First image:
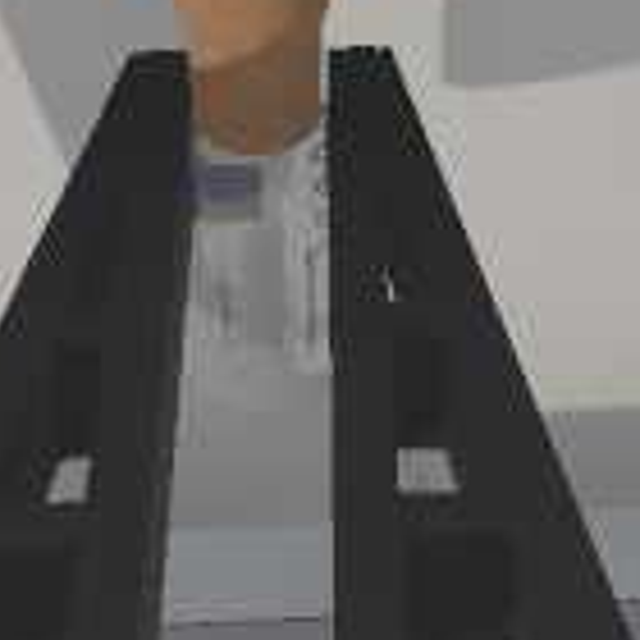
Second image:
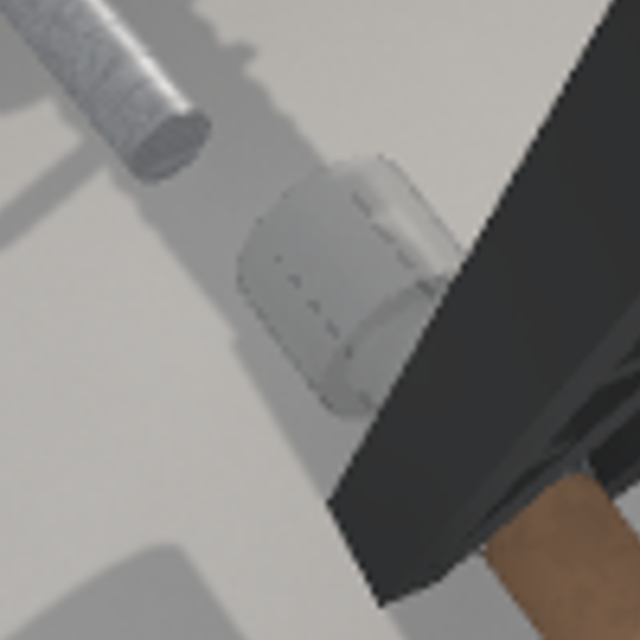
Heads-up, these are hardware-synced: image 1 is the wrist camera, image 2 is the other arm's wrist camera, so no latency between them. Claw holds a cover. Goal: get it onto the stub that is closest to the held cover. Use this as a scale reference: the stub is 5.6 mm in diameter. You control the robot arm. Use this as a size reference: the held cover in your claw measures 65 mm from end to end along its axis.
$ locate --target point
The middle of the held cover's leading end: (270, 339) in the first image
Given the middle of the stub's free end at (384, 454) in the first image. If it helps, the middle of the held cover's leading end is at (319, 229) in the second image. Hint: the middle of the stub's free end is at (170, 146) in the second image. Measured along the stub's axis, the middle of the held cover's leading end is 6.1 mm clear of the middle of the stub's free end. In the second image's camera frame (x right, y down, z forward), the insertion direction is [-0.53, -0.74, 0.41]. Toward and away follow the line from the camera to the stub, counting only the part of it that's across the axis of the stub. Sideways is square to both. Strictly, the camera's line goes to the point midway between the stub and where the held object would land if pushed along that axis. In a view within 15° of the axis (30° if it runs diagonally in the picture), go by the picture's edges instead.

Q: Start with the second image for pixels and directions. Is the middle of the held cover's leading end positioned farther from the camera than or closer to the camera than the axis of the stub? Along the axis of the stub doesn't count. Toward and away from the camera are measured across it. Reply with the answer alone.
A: Farther
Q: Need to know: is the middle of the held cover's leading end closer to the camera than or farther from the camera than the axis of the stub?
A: Farther
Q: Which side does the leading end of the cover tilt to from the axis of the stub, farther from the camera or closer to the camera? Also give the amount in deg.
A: Farther, 1°
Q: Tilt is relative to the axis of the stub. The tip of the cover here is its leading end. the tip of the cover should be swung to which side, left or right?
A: left
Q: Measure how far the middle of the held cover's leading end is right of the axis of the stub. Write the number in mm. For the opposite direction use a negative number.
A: +3.7
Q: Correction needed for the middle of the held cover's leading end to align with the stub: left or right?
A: Left
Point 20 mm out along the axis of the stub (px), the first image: (370, 279)
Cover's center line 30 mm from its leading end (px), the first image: (254, 44)
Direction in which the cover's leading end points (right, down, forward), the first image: [-0.01, 0.71, 0.70]
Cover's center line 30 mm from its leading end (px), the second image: (593, 591)
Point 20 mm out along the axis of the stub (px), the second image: (360, 378)
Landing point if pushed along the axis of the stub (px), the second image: (263, 162)
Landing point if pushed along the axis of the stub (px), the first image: (277, 389)
